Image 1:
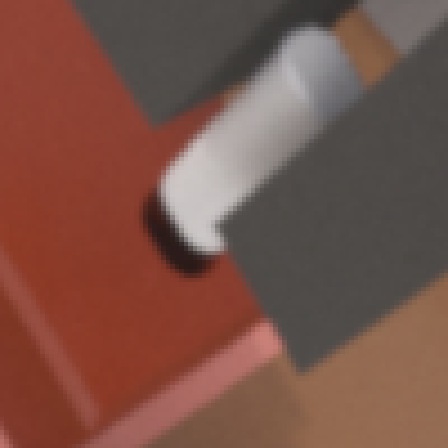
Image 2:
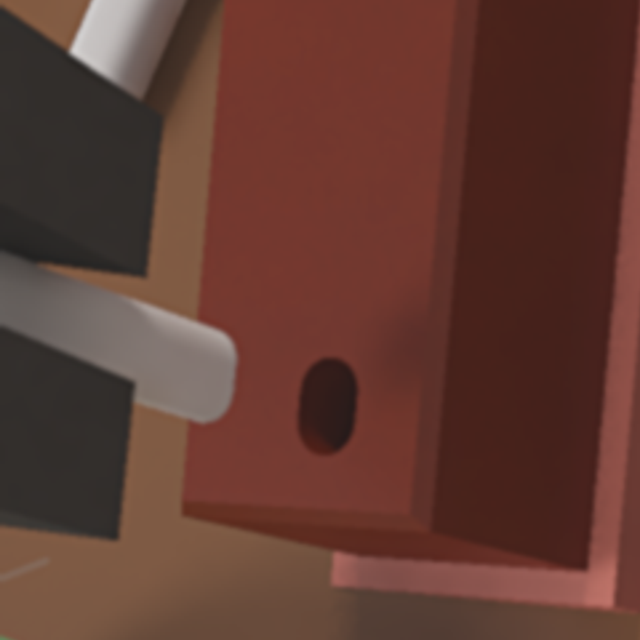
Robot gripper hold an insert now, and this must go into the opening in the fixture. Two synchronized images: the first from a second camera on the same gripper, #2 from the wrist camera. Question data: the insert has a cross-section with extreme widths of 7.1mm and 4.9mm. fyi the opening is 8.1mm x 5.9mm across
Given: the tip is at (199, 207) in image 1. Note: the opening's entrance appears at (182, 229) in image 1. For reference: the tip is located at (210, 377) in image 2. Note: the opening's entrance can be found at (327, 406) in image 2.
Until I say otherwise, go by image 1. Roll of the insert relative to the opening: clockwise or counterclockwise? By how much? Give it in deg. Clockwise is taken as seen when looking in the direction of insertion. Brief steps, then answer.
Across its tip, its midline runs from (174, 167) to (223, 247)
Matched to the opening, that would run from (173, 168) to (223, 247)
So it's rolled about 1° clockwise
=> 1 degree clockwise
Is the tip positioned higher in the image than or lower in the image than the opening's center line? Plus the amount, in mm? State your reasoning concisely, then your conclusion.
Tip at (199, 207), opening at (182, 229)
Gap along the axis ≈ 9.4 mm
Pushed straight in, it lands at (163, 244)
Its miss has a component of 12.7 px toward the bottom of the picture
Scale that way ≈ 12.52 px/mm
Offset = 12.7 / 12.52 = 1.0 mm
=> 1.0 mm lower
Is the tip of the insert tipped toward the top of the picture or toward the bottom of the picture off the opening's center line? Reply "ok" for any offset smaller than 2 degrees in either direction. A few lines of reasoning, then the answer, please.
Tip at (199, 207)
20 mm back along its center line: (301, 101)
If it were straight, that would be at (289, 111)
The difference has a component of 8.0 px toward the top of the picture
At about 15.07 px/mm, that's 8.0 / 15.07 = 0.5 mm
Its tail end leans asin(0.5 / 20) = 1° that way, so its tip points toward the bottom of the picture
=> ok
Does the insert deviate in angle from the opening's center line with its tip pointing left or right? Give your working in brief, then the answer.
Tip at (199, 207)
20 mm back along its center line: (301, 101)
If it were straight, that would be at (289, 111)
The difference has a component of 14.1 px right
At about 13.15 px/mm, that's 14.1 / 13.15 = 1.1 mm
Its tail end leans asin(1.1 / 20) = 3° that way, so its tip points left
=> Left
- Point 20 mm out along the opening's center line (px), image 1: (265, 142)
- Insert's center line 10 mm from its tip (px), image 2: (103, 341)
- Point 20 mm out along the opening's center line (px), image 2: (113, 337)
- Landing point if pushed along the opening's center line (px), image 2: (305, 407)
